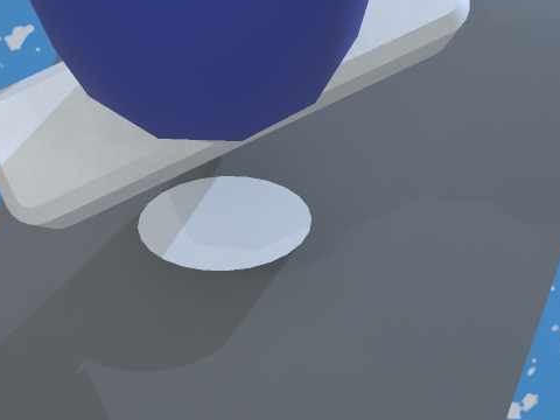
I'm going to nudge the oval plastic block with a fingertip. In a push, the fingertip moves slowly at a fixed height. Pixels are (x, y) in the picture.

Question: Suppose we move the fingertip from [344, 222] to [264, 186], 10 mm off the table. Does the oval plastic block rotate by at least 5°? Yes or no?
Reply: Yes
